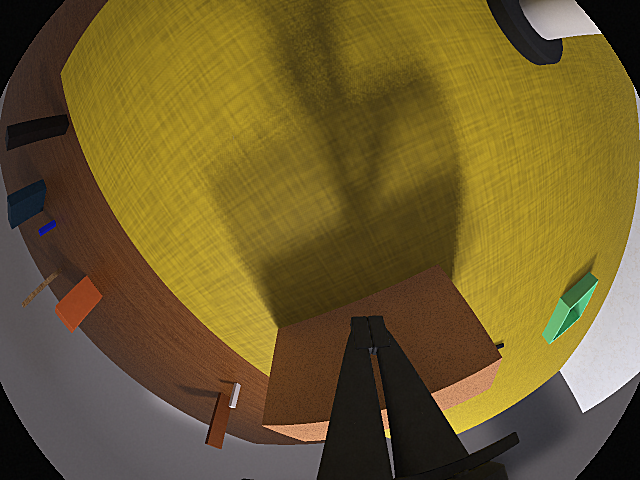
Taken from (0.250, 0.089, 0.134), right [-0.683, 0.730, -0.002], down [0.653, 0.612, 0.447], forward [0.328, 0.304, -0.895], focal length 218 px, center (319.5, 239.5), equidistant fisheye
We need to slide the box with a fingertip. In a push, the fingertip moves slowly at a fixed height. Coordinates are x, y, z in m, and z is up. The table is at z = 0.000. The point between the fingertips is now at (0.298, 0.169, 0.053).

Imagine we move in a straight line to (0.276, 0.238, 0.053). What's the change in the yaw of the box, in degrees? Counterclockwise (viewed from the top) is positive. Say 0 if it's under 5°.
-21

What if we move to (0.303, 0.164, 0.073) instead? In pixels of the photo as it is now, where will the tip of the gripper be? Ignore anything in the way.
(359, 350)

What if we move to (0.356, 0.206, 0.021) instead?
(335, 346)

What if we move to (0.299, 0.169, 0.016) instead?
(356, 281)

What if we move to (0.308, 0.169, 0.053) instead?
(352, 329)

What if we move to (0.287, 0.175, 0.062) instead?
(392, 326)

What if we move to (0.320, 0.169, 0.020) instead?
(335, 301)

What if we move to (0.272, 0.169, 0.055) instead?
(405, 295)

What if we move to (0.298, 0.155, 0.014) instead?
(342, 267)
